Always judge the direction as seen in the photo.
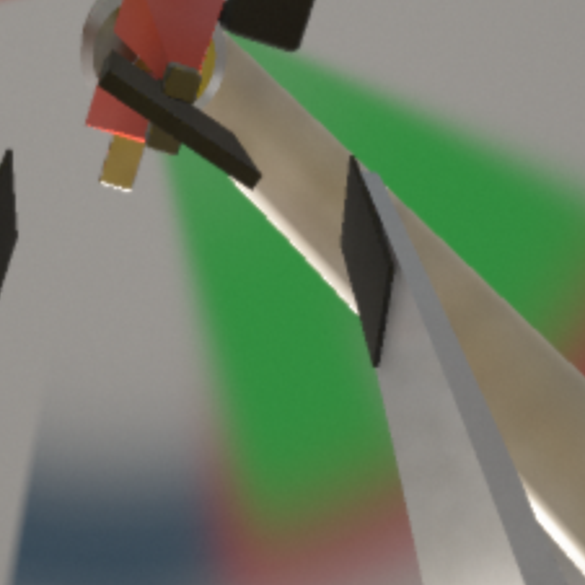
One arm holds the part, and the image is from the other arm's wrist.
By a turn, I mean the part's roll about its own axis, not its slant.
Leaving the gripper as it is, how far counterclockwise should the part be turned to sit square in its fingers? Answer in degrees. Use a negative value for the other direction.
+18
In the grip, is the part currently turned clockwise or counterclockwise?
Clockwise
